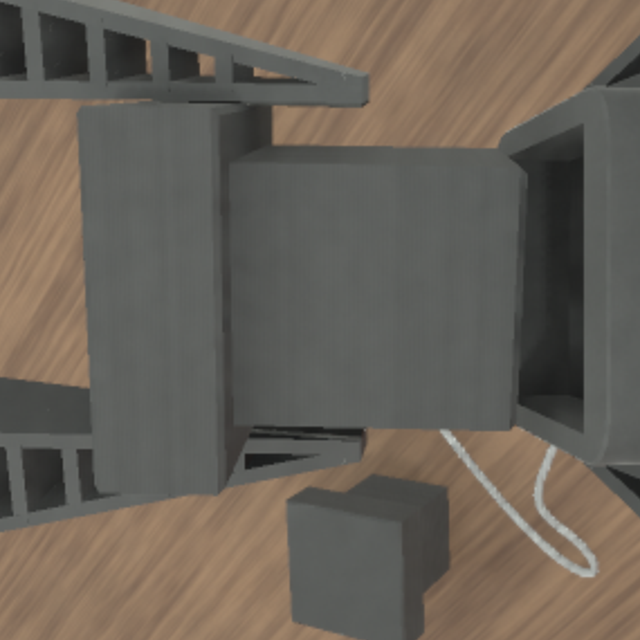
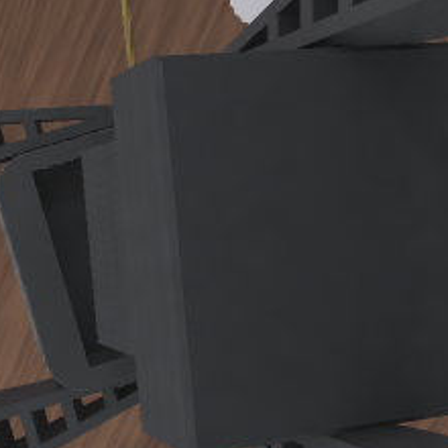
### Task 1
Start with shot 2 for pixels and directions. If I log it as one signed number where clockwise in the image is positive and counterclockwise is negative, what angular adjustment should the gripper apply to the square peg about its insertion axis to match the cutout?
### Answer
-11°
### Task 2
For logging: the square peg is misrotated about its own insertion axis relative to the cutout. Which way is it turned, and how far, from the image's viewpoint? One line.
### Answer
clockwise 11 degrees
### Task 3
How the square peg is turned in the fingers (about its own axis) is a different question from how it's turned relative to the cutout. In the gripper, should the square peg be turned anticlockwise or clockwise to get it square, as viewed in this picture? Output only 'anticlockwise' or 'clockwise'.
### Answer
clockwise
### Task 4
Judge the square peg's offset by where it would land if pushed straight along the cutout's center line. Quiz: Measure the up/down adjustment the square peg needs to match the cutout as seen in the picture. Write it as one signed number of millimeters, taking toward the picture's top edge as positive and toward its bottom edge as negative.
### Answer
-0.7 mm
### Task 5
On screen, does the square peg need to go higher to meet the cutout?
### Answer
No
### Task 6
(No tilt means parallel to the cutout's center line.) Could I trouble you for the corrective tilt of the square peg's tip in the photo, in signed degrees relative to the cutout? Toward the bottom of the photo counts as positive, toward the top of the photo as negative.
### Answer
-2°
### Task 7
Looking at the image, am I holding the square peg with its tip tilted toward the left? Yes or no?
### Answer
Yes
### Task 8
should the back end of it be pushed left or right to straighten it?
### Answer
left
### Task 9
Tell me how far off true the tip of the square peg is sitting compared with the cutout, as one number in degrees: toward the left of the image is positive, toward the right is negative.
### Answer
10°
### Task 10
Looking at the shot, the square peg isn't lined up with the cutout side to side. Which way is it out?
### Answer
Right
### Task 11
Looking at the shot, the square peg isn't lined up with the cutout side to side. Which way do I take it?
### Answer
Left
